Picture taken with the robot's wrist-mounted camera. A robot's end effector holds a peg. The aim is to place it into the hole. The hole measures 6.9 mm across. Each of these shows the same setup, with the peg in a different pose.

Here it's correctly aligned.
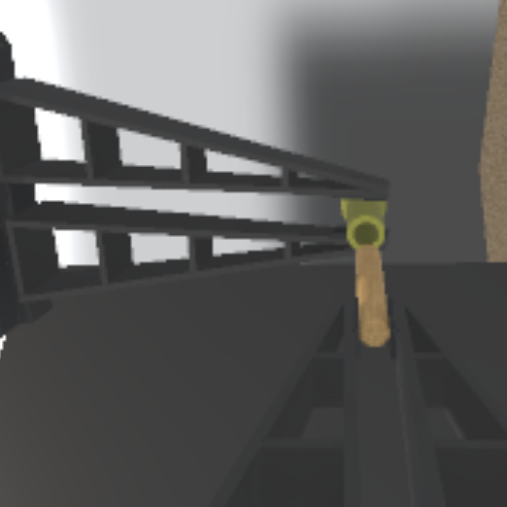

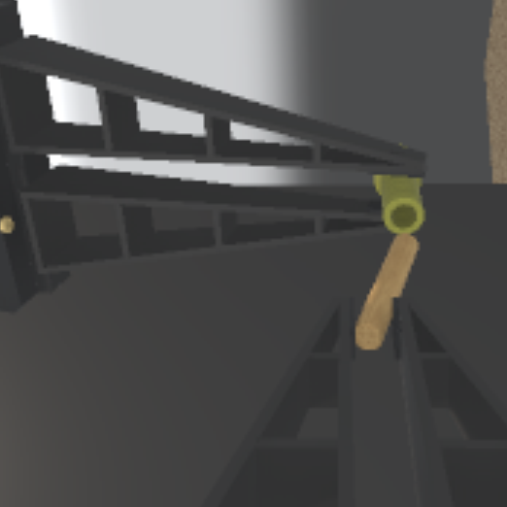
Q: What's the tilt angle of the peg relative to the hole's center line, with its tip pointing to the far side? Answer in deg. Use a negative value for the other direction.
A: 4
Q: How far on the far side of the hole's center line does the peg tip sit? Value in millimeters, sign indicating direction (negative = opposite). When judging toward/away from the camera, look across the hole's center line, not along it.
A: 3.0
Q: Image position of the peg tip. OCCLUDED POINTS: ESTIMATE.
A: (406, 244)
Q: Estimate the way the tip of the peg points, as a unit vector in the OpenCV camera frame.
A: [0.27, -0.49, 0.83]

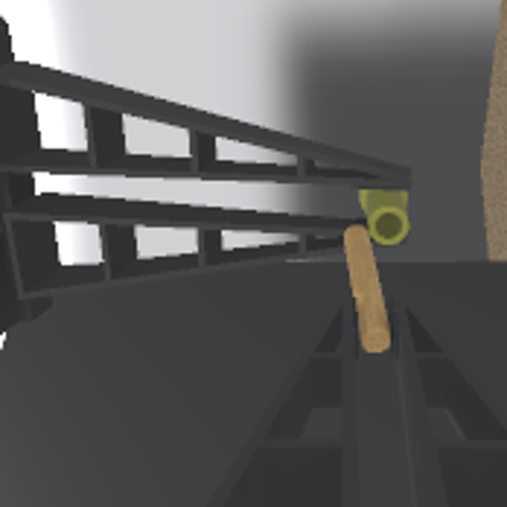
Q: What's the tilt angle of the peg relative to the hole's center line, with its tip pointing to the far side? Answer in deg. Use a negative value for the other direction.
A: -10
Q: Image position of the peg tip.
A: (355, 235)
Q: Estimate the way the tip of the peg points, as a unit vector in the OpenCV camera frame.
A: [-0.05, -0.55, 0.83]

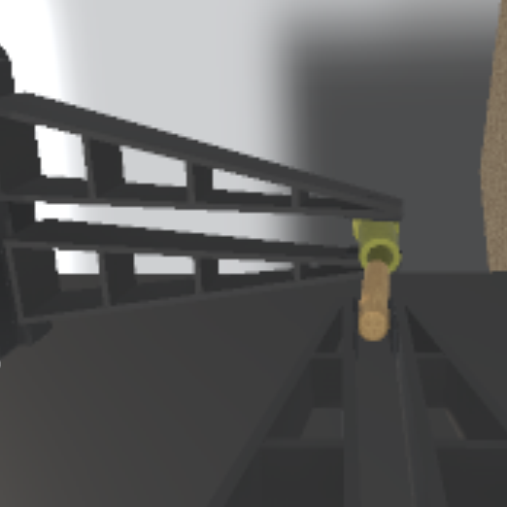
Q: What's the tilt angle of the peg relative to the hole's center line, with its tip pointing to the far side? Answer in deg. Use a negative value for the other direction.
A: 8
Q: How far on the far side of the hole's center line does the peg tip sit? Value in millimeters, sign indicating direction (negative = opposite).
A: 1.8
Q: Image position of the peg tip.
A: (376, 271)
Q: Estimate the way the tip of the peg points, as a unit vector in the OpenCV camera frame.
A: [0.09, -0.28, 0.96]

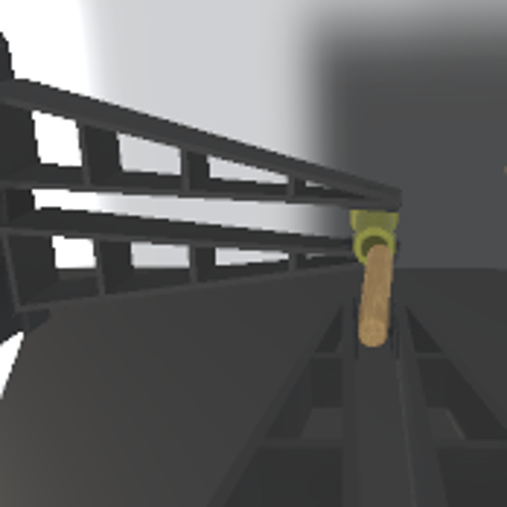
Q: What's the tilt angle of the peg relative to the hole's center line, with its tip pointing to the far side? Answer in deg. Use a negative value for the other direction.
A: 0
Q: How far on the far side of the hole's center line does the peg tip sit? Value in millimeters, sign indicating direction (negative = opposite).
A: 1.6
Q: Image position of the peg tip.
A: (380, 255)
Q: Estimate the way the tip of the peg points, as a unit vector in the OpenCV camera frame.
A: [0.11, -0.40, 0.91]

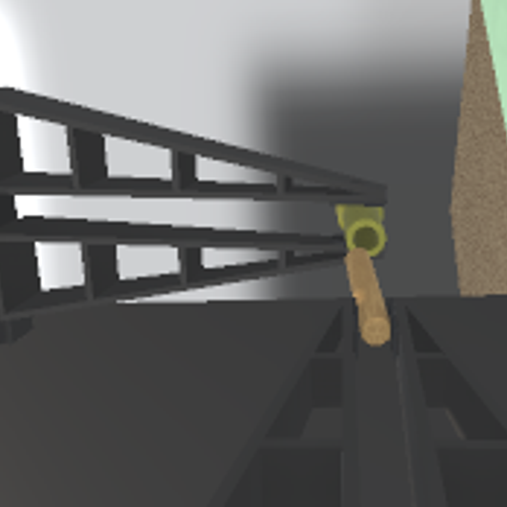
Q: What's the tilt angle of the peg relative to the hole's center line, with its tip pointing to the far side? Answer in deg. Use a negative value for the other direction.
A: -2
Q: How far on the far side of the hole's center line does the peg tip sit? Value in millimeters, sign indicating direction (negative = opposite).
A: 2.3
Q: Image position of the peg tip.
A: (357, 258)
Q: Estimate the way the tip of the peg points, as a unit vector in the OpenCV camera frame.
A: [-0.04, -0.38, 0.92]
